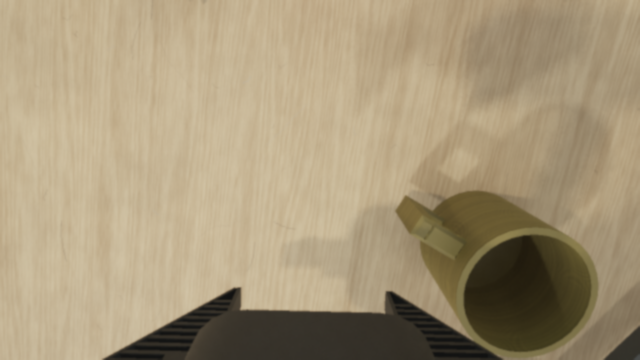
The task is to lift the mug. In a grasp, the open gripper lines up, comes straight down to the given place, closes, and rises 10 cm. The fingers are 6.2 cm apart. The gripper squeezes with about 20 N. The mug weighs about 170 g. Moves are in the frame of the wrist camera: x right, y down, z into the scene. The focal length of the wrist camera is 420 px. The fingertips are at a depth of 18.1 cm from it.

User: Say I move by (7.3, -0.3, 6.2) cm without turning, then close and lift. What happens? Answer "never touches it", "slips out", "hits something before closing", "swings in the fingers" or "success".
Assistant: success

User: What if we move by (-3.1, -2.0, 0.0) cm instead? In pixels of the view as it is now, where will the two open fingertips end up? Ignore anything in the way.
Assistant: (170, 251) and (313, 254)

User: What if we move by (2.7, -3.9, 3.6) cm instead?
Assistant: (306, 202) and (425, 205)
